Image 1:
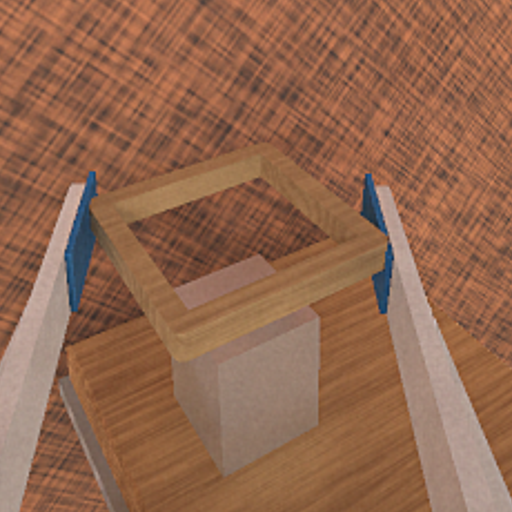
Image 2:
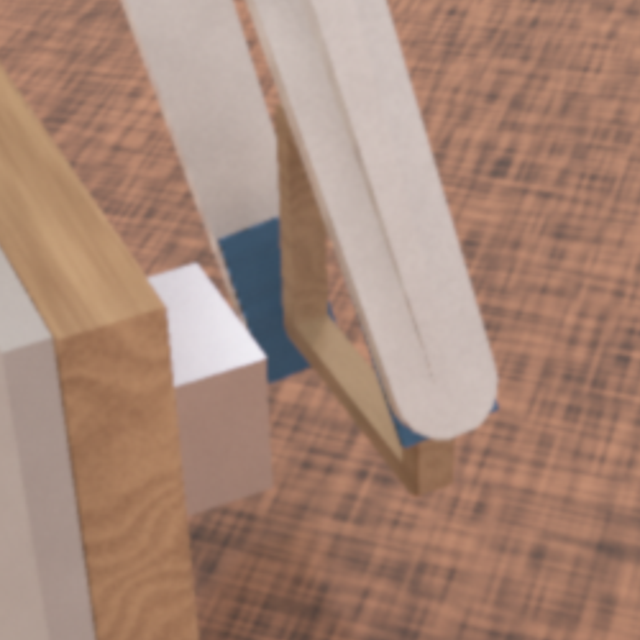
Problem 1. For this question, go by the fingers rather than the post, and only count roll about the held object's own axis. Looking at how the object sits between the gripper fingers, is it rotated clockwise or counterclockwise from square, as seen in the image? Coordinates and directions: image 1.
Counterclockwise

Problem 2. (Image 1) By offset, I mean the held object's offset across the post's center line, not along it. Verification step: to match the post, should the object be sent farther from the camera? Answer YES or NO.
YES

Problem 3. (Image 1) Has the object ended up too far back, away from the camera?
No

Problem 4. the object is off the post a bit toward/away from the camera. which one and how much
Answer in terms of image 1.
toward, 5.7 mm

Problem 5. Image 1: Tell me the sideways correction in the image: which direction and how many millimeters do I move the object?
Right, 1.4 mm
